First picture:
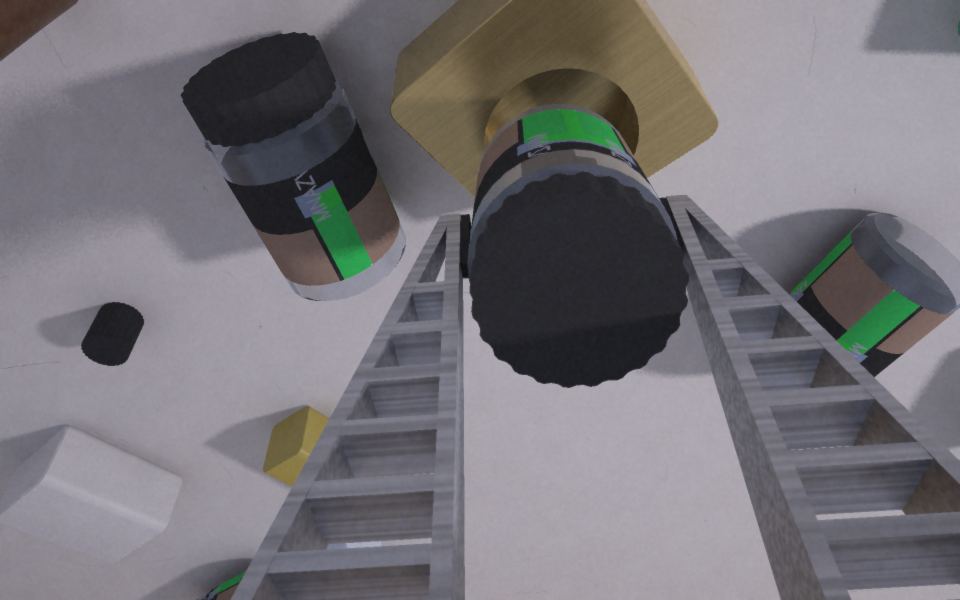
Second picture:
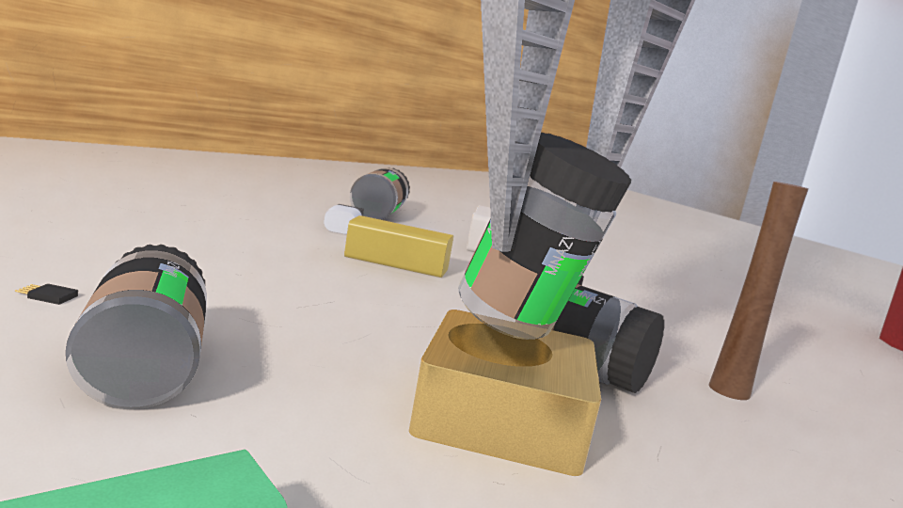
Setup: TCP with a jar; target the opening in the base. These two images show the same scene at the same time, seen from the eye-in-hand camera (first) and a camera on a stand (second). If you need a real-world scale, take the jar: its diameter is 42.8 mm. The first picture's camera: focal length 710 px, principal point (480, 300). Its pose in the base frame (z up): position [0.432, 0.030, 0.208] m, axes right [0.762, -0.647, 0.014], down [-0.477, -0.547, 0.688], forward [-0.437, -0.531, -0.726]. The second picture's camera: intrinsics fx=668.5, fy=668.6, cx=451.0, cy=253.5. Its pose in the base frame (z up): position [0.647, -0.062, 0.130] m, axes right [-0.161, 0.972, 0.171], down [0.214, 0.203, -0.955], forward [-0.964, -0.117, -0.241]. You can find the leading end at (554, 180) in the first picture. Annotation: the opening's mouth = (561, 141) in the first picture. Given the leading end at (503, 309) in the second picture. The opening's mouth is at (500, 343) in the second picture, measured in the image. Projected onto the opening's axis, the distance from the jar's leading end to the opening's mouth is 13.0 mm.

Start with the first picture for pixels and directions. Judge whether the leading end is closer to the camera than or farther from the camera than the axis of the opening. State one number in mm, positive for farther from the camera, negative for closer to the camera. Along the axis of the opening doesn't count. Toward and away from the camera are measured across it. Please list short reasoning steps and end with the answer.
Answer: The first picture: leading end at (554, 180), opening at (561, 141)
The second picture: leading end at (503, 309), opening at (500, 343)
Let g be the gap along the axis, d the offset away from the first picture's camera, and s the offset to the right in the first picture
s ≈ -3.6 mm
In the first picture it looks 10.0 mm out along the axis: 0.52 g + 0.85 d + 0.01 s = 10.0
In the second picture it looks 13.9 mm out along the axis: 0.94 g + 0.17 d - 0.31 s = 13.9
Solving: g = 12.9 mm, d = 3.9 mm
=> 3.9
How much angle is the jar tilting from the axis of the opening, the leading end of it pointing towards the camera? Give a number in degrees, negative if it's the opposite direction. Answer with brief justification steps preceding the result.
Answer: Leading end at (554, 180)
50 mm back along its center line: (569, 250)
If it were straight, that would be at (575, 305)
The difference has a component of 49.1 px closer to the camera
At about 3.36 px/mm, that's 49.1 / 3.36 = 14.6 mm
Its tail end leans asin(14.6 / 50) = 17° that way, so its leading end points farther from the camera
=> -17
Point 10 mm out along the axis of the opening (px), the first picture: (564, 160)
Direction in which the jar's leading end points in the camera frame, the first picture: [0.03, -0.45, 0.89]
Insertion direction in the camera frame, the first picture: [-0.01, -0.69, 0.73]
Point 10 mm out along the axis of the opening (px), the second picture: (504, 321)
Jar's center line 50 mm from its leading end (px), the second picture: (556, 207)
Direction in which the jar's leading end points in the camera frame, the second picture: [-0.38, 0.83, 0.40]
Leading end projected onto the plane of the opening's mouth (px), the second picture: (497, 338)
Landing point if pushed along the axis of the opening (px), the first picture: (550, 155)
